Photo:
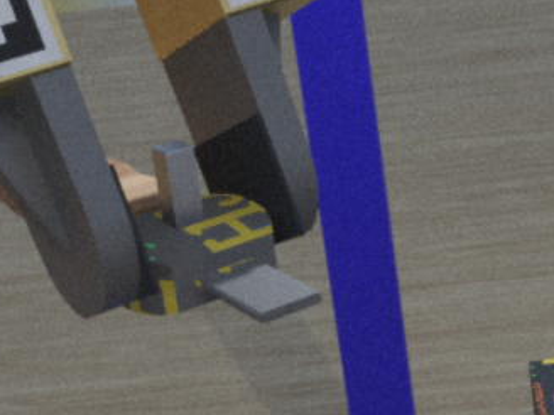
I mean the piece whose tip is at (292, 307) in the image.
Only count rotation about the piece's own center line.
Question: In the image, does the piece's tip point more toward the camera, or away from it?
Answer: toward
